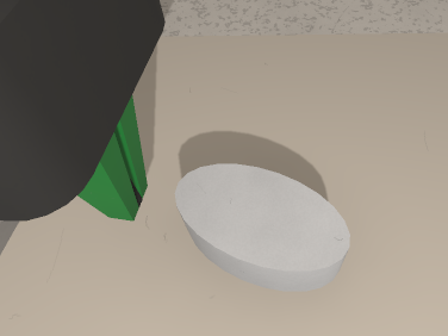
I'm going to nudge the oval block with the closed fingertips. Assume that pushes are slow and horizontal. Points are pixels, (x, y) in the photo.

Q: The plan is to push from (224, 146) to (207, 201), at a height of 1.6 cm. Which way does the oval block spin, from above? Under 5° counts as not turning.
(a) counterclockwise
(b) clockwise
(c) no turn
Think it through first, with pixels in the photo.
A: In the photo, it goes mostly down.
The center of mass is at (260, 227).
The push's line passes left of the center of mass.
Pushing down, left of the center of mass, turns it counterclockwise.
Answer: a
